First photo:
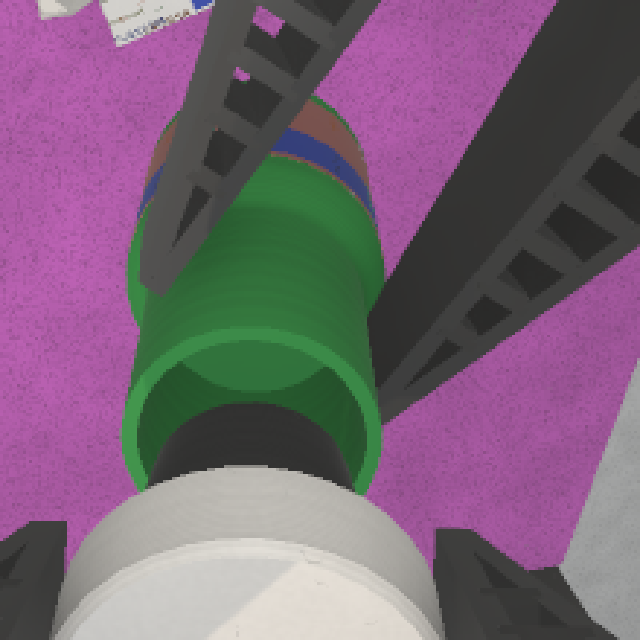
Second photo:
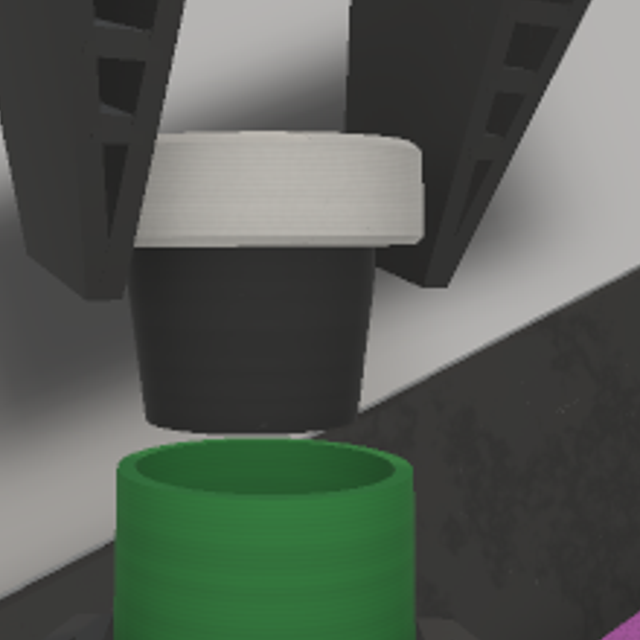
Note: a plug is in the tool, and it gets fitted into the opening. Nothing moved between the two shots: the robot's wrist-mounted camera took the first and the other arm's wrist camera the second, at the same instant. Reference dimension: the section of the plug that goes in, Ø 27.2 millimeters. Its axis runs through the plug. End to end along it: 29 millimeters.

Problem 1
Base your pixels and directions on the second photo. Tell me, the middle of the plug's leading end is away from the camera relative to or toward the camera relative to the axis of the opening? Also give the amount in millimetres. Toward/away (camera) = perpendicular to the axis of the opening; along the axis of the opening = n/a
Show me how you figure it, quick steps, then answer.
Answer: The second photo: leading end at (251, 417), opening at (264, 464)
The first photo: leading end at (250, 485), opening at (251, 440)
Let g be the gap along the axis, d the offset away from the second photo's camera, and s the offset to the right in the second photo
s ≈ -1.4 mm
In the second photo it looks 4.9 mm out along the axis: 0.98 g + 0.2 d = 4.9
In the first photo it looks 4.9 mm out along the axis: 0.62 g + 0.67 d - 0.42 s = 4.9
Solving: g = 4.5 mm, d = 2.2 mm
=> away, 2.2 mm
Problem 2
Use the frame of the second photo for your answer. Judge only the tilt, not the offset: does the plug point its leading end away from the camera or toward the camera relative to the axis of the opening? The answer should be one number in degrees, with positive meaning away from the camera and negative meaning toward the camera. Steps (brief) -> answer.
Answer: If it were straight, the plug would be seen about 81° from end-on
It's seen about 81° from end-on
Its back end leans 81 - 81 = 0°
=> 0
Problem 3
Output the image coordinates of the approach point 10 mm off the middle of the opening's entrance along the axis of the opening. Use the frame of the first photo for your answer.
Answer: (249, 500)
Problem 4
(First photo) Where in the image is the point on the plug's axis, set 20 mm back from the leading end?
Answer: (248, 629)
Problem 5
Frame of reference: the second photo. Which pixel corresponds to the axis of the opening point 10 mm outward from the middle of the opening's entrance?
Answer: (265, 368)
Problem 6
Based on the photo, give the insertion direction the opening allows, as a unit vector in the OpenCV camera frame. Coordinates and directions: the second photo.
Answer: [-0.01, 0.99, -0.13]
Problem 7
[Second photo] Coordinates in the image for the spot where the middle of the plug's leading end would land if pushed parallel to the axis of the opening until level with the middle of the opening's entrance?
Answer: (251, 460)
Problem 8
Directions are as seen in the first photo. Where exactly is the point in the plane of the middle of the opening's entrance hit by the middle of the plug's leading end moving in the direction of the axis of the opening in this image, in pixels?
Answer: (251, 459)
